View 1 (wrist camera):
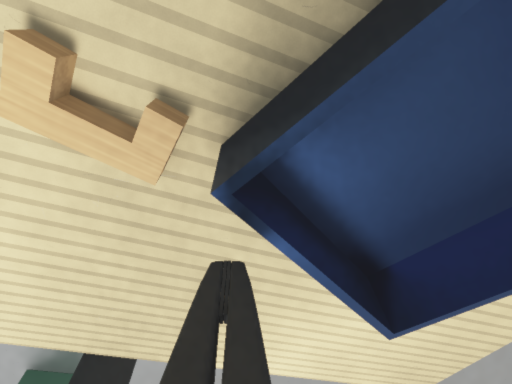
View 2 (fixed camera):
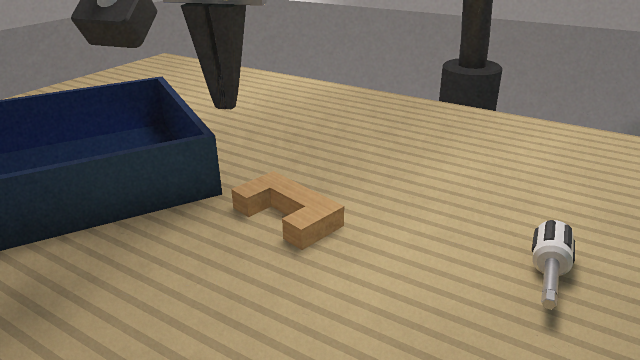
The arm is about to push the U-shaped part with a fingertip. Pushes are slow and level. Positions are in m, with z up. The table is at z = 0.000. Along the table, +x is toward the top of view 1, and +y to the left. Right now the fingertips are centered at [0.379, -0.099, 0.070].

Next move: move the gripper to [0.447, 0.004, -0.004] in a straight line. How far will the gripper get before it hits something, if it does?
About 0.099 m
